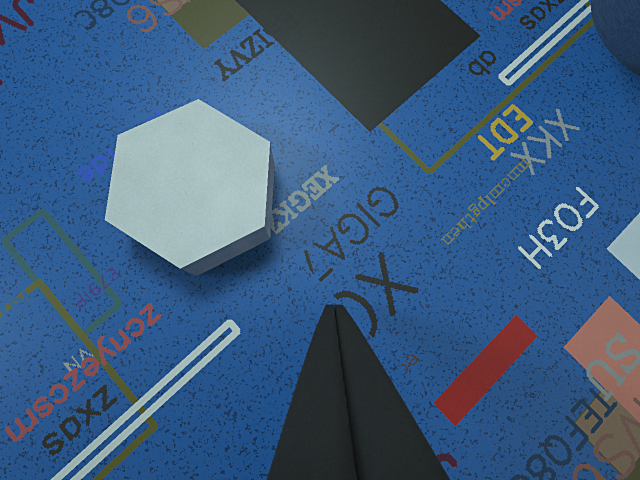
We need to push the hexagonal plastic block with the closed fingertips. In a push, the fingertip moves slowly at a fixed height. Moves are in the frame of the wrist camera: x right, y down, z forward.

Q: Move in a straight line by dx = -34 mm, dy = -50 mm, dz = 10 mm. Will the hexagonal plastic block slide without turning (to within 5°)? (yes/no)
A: no

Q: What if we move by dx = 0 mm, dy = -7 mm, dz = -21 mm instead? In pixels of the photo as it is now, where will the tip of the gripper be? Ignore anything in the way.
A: (336, 299)

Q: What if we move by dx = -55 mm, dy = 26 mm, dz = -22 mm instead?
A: (164, 400)

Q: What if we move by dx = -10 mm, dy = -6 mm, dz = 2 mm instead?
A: (306, 291)

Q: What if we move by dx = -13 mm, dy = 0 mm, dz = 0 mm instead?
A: (300, 308)

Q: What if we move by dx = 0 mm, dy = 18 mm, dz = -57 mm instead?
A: (342, 427)
